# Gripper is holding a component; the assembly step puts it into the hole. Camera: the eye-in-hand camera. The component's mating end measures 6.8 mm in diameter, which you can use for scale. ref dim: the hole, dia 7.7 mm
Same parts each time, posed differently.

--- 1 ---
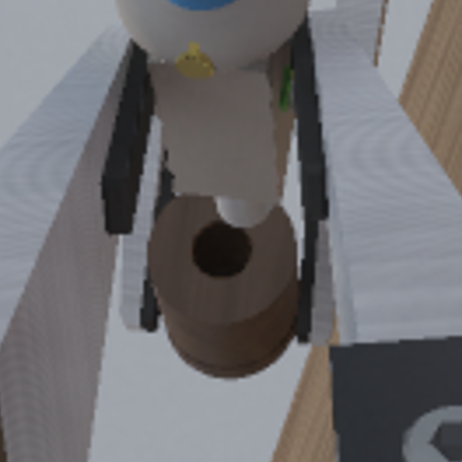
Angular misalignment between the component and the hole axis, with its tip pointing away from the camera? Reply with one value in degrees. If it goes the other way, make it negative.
0
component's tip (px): (244, 202)

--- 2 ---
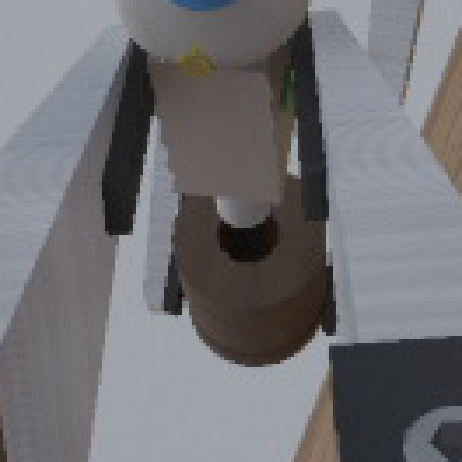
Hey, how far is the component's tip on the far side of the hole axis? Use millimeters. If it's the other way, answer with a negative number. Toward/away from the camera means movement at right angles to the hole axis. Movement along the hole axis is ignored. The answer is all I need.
0.0
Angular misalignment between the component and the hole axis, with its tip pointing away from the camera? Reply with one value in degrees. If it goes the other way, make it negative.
0
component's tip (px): (244, 202)

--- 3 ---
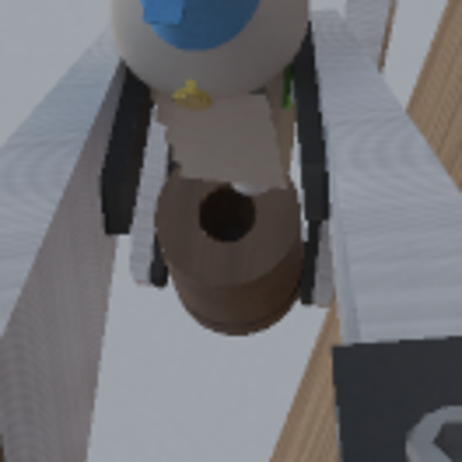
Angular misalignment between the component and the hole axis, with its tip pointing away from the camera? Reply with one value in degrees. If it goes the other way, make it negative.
5
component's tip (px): (253, 169)

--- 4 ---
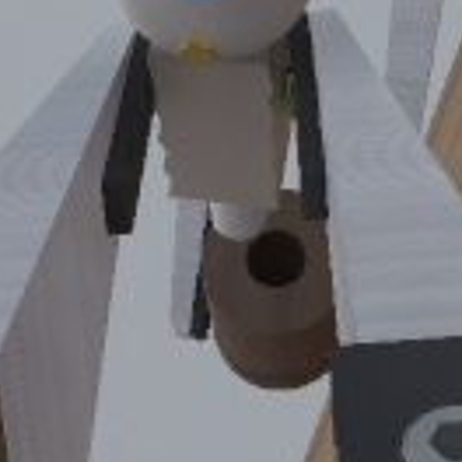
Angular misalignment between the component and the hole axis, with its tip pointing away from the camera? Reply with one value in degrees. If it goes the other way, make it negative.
-2
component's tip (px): (239, 214)

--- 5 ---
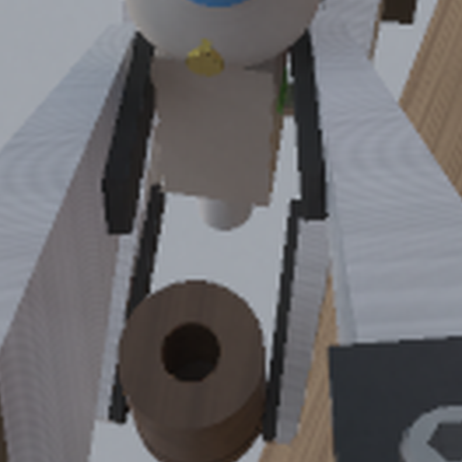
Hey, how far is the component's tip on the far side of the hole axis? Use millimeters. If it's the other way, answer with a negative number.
8.2
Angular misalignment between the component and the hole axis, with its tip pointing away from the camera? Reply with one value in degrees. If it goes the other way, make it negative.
0
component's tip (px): (225, 205)

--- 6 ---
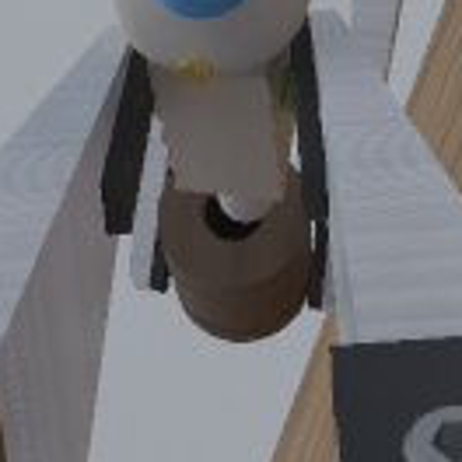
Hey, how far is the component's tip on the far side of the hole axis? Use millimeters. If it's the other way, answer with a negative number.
-1.6
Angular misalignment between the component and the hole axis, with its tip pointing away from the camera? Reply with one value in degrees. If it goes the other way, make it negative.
0
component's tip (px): (247, 196)

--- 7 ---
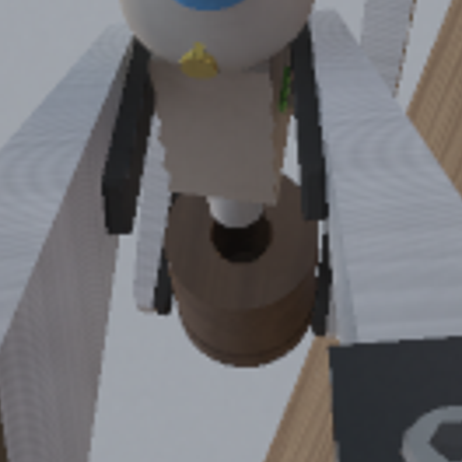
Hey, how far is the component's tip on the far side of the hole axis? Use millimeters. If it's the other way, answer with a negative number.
0.3
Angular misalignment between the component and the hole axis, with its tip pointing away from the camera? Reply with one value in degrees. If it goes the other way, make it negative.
0
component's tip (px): (237, 202)

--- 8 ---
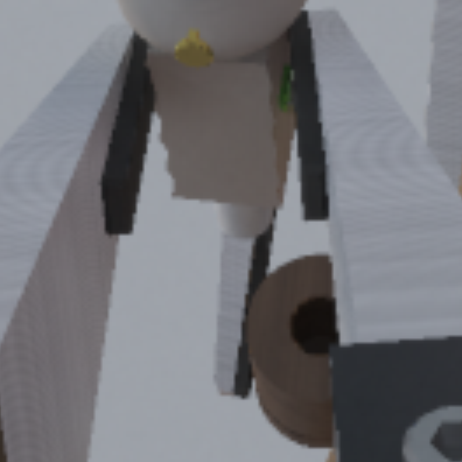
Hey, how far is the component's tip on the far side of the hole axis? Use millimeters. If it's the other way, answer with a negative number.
6.2
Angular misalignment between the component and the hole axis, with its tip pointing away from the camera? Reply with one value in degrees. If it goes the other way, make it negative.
-3
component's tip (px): (245, 214)
